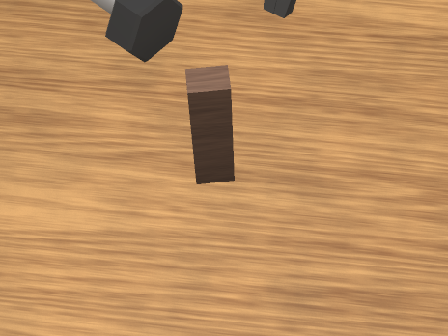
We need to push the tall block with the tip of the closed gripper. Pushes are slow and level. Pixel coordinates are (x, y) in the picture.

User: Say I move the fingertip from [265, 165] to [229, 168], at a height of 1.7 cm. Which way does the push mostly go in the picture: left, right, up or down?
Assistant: left

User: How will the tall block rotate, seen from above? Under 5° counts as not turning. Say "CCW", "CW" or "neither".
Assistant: CW
